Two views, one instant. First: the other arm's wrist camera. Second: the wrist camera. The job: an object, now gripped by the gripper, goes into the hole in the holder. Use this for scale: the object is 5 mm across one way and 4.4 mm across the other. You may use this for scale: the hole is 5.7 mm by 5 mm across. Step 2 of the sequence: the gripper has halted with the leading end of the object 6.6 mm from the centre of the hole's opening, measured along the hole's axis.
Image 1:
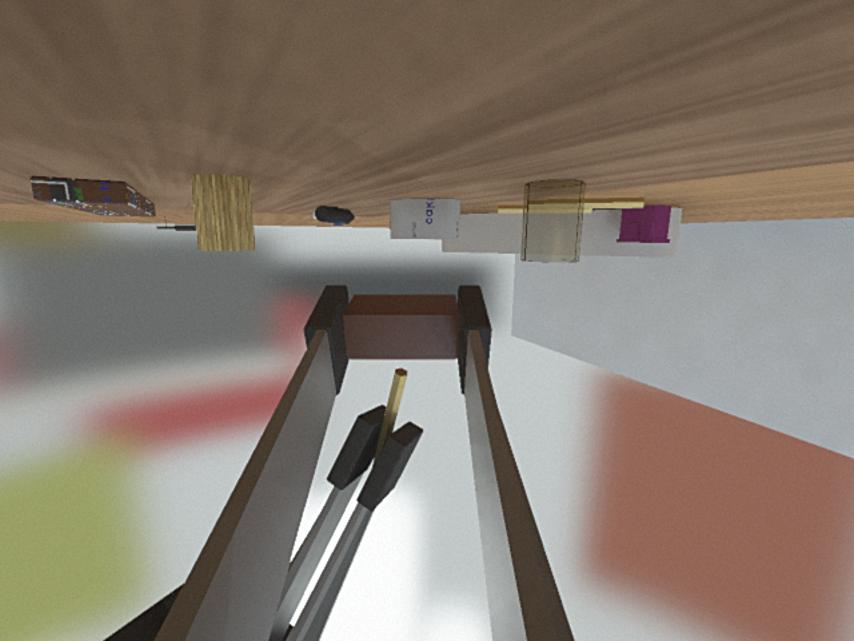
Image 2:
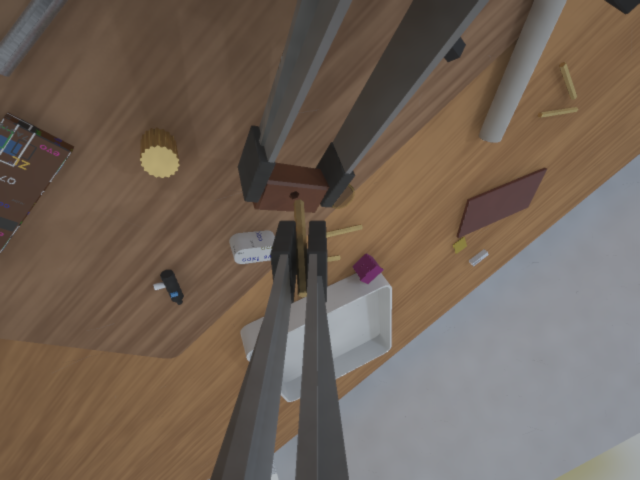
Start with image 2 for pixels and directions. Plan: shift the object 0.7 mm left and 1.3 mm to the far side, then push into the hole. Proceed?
Not yet. Swing the object's back end 13° right and 4° to the far side, pivoting on its tip. Then make that move, and guide it straight in.
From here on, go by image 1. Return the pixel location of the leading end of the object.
(401, 371)
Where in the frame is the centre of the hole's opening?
(401, 352)
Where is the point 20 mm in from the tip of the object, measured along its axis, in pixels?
(390, 416)
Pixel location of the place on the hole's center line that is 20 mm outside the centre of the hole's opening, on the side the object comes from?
(403, 402)
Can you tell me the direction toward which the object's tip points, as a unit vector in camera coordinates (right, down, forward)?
[0.23, -0.86, -0.45]
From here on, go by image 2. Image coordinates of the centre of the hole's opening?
(294, 195)
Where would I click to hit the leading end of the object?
(298, 202)
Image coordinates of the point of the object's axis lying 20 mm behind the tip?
(300, 234)
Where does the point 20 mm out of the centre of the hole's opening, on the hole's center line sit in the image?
(306, 224)
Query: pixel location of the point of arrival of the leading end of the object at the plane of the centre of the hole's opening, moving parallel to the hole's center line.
(294, 193)
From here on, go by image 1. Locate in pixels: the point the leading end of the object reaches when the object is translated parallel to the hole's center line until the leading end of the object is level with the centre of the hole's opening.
(401, 354)
